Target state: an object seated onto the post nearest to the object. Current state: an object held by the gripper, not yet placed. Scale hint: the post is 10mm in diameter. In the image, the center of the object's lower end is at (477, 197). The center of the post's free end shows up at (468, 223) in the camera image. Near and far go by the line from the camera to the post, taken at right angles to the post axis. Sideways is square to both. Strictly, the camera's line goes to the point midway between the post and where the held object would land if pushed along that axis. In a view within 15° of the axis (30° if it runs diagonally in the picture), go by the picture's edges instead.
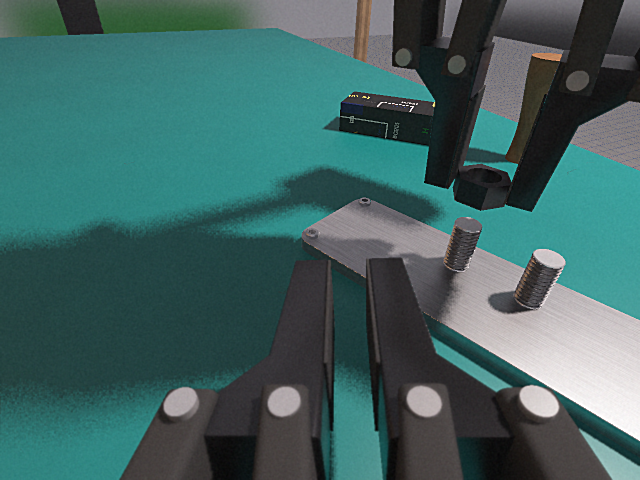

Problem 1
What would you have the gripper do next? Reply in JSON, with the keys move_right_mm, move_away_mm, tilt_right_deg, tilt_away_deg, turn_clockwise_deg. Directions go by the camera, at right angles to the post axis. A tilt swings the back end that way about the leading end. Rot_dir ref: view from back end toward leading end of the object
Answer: {"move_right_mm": 0.0, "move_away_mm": 0.0, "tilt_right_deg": 0, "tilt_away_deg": 0, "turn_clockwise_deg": 0}
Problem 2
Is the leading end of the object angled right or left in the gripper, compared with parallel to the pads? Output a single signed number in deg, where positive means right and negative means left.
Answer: 0.0
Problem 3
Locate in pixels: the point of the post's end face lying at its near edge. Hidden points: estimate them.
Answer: (466, 230)
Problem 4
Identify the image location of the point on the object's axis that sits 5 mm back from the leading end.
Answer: (481, 184)
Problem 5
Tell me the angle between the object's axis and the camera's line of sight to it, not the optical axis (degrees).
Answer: 63.1°
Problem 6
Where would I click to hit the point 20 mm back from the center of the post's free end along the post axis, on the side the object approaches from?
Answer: (484, 173)
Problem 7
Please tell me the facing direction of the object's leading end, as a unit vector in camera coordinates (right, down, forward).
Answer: [-0.03, 0.80, 0.60]
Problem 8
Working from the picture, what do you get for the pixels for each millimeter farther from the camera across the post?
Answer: 1.4
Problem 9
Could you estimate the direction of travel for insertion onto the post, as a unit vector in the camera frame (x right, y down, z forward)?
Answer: [-0.03, 0.80, 0.60]
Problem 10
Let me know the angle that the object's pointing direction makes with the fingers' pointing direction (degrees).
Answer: 0.0°
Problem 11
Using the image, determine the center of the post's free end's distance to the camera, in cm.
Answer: 14.5 cm
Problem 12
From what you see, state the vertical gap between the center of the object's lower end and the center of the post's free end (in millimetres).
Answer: 10.9 mm
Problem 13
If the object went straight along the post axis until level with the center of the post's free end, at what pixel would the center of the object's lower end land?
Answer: (468, 223)
